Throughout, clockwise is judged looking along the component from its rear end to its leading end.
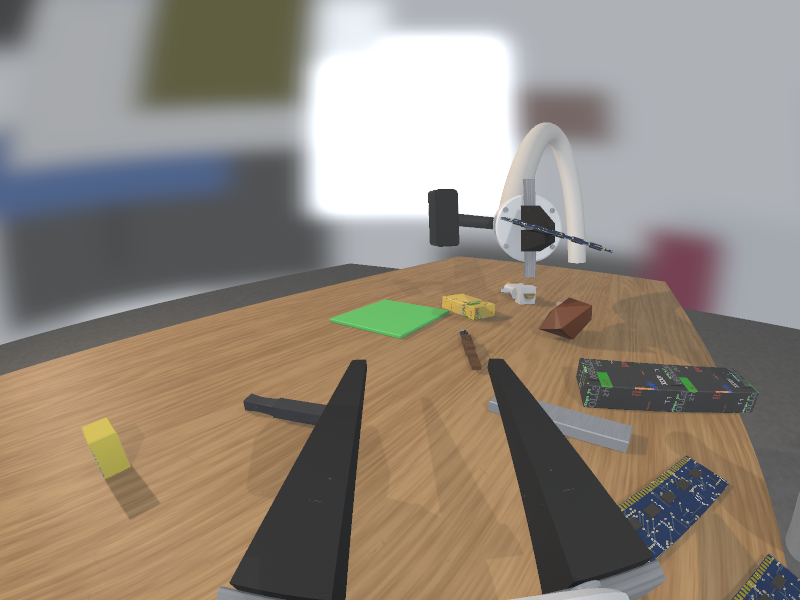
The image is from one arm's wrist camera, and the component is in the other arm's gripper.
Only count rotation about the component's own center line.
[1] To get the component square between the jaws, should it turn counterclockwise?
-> no
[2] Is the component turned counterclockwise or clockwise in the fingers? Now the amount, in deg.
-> 15° counterclockwise
